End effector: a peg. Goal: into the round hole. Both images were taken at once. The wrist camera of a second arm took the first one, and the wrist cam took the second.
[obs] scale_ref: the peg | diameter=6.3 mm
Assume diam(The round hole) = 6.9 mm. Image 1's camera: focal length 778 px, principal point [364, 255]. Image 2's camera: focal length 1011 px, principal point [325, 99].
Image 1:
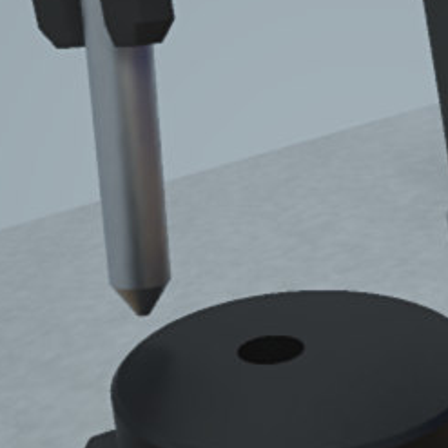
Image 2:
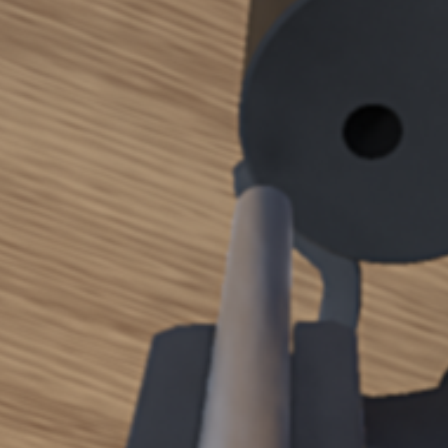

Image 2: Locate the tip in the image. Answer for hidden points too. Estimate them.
[264, 199]

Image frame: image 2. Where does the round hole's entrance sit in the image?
[372, 131]

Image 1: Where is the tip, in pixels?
[143, 314]

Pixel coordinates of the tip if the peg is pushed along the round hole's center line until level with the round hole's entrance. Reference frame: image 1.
[147, 340]

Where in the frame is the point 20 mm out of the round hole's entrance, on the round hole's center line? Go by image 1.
[255, 157]

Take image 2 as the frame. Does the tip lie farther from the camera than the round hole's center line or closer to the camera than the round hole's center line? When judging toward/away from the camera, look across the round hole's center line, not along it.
Farther

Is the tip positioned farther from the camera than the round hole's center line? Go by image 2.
Yes

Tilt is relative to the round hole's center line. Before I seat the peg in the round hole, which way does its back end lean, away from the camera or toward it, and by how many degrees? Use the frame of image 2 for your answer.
Toward the camera, by 3 degrees.

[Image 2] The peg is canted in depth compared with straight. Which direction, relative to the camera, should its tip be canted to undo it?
Toward the camera

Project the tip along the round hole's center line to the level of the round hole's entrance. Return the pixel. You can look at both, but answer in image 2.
[264, 187]

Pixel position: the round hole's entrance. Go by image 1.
[271, 349]

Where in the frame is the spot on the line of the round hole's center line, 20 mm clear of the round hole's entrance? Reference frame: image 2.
[391, 211]

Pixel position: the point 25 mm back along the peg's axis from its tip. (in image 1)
[122, 70]

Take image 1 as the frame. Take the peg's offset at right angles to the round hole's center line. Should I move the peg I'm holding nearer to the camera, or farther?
I should move it nearer.

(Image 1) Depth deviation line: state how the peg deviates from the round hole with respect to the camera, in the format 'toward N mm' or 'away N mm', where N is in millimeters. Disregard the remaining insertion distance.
away 6.2 mm
